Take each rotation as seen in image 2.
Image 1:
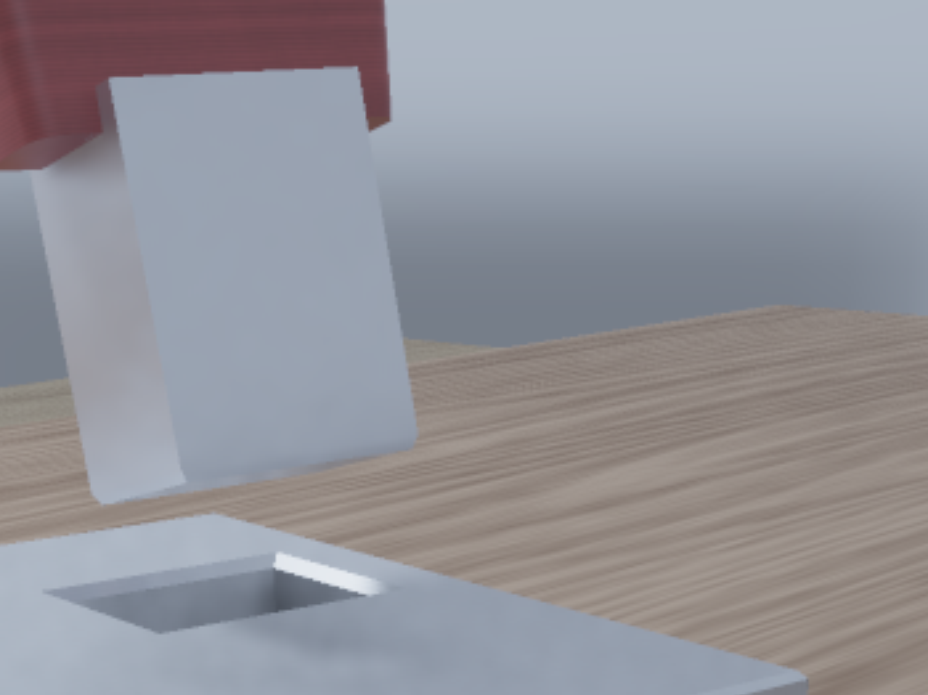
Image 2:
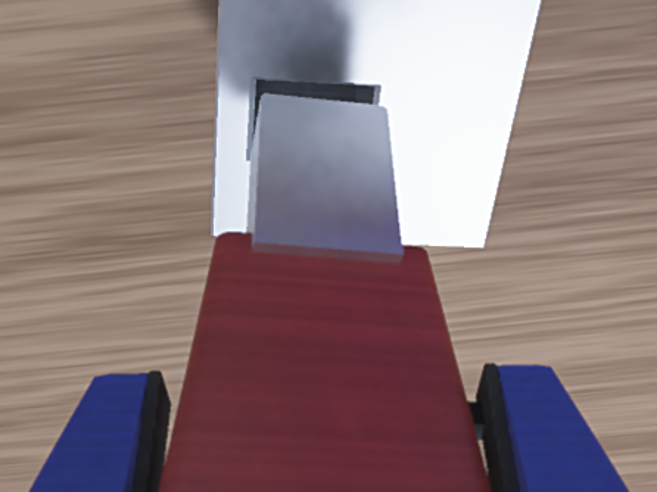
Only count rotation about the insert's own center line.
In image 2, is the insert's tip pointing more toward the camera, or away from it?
away

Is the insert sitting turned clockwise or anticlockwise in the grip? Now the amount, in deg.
10.3° clockwise
